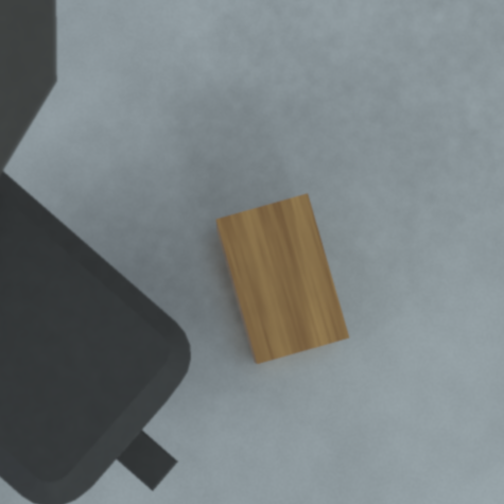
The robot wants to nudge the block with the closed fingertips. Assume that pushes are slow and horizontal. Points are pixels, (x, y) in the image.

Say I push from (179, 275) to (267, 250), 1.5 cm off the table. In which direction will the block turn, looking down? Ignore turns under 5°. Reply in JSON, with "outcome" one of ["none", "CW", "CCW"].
{"outcome": "CW"}

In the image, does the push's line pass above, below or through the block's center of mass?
Above it

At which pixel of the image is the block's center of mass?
(279, 281)

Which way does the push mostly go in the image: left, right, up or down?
right
